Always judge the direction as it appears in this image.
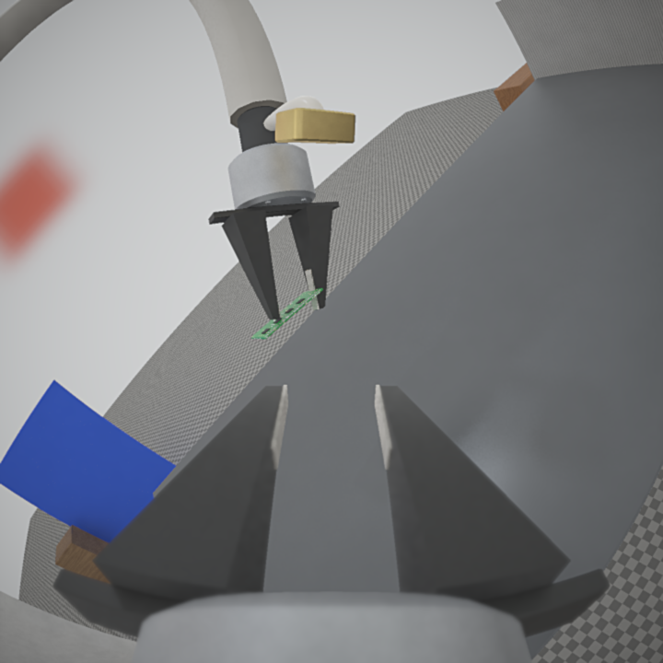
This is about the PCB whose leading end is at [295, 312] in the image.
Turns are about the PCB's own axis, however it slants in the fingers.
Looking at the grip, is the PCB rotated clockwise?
no

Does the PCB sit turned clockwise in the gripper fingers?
no
